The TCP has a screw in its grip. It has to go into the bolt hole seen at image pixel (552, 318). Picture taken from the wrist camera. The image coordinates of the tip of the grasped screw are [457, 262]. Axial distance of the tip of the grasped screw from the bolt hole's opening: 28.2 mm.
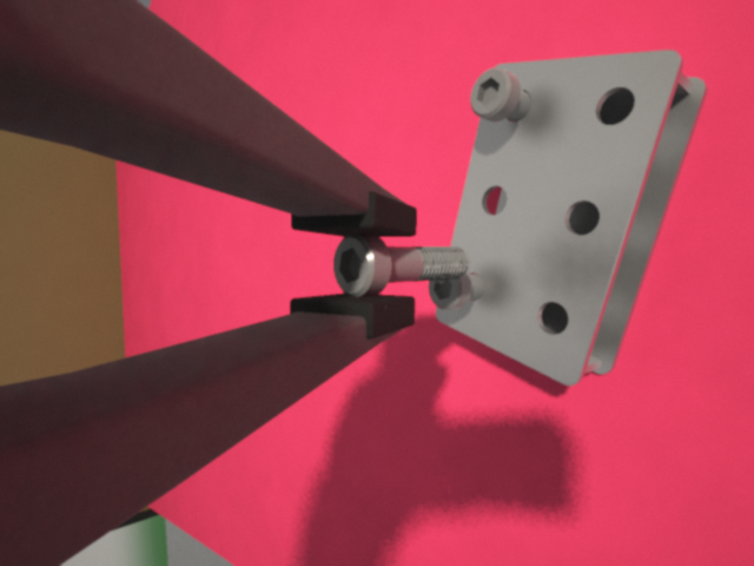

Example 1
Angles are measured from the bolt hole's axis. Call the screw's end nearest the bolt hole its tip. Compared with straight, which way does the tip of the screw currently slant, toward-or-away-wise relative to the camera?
Away from the camera
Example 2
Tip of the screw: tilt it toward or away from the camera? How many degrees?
Toward, 2°
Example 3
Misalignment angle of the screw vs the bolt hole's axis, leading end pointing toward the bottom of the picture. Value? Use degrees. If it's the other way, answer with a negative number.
-2
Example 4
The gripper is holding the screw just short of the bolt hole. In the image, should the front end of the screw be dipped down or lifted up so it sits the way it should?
down
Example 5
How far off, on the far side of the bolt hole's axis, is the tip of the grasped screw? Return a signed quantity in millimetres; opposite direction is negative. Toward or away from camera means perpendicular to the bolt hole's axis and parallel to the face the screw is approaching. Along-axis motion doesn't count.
15
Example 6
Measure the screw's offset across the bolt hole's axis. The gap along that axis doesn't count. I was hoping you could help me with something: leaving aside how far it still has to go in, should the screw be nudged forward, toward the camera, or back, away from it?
forward
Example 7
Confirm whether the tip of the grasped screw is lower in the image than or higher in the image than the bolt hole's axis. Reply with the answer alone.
higher
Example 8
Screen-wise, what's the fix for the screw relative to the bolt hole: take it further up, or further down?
Take it further down on the screen.
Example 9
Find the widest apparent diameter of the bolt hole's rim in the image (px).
34 px
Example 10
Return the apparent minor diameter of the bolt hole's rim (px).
30 px
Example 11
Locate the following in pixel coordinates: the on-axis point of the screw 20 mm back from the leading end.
[412, 263]
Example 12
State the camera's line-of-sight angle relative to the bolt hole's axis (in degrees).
28°
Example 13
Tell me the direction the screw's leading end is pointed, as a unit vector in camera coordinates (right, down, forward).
[0.73, -0.04, 0.68]
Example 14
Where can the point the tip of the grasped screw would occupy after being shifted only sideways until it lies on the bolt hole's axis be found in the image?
[502, 324]
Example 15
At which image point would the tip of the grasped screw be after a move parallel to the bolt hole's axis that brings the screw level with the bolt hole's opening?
[508, 264]
